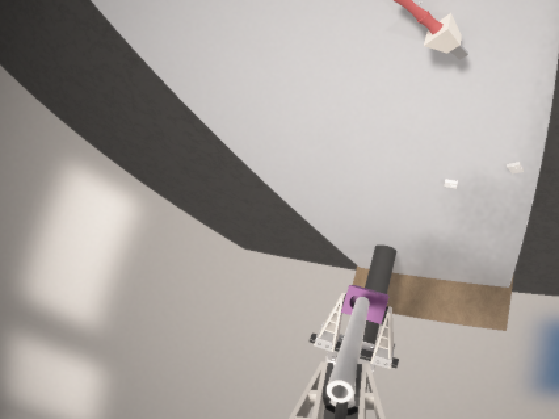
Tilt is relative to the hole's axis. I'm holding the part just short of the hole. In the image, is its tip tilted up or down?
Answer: Up

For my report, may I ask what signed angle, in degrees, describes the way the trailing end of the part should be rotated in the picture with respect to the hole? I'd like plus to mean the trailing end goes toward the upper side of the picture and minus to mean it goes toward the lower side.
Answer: +12°

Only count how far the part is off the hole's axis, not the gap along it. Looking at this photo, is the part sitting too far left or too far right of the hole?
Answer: It's sitting too far right.
